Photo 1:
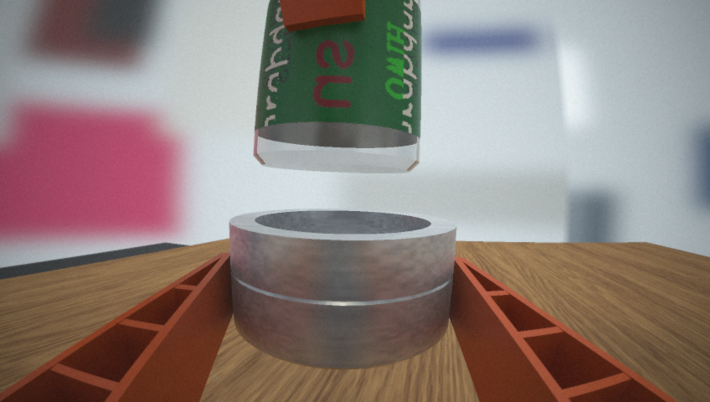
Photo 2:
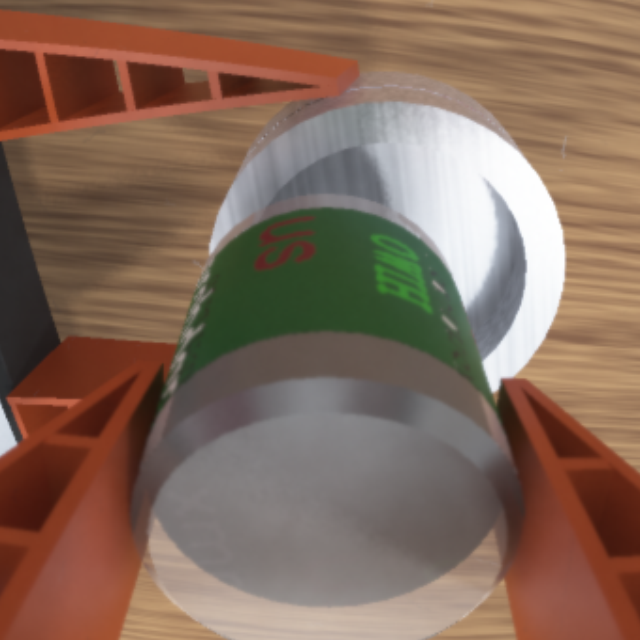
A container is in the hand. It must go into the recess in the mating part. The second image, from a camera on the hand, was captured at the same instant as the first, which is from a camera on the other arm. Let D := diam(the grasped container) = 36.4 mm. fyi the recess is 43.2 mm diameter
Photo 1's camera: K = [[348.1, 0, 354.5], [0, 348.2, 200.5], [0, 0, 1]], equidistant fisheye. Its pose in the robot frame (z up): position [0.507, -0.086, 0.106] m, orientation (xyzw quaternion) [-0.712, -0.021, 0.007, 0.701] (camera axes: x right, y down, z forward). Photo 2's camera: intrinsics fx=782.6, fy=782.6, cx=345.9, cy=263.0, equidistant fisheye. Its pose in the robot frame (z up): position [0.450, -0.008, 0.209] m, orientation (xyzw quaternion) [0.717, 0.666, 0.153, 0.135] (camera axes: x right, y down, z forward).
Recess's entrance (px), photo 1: (342, 219)
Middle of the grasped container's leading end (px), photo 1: (335, 168)
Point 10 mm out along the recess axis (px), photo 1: (343, 178)
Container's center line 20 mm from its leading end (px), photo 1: (340, 81)
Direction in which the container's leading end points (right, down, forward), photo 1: [-0.04, 1.00, 0.03]
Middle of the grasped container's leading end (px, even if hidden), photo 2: (326, 312)
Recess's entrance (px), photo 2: (387, 279)
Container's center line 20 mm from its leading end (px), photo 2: (327, 394)
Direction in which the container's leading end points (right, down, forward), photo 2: [-0.02, -0.42, 0.91]
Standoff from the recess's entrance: 12.3 mm
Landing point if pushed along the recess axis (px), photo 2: (329, 275)
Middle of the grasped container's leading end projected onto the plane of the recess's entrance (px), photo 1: (334, 224)

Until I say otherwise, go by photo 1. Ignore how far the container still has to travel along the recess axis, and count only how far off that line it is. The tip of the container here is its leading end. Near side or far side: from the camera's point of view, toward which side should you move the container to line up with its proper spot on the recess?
Far side

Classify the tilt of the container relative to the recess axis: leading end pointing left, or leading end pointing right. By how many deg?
1.3 degrees left

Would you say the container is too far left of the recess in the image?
Yes

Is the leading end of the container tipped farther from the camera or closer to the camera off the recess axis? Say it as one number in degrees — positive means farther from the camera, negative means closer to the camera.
-2.2

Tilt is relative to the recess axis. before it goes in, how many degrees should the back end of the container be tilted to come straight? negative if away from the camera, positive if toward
+2.2°
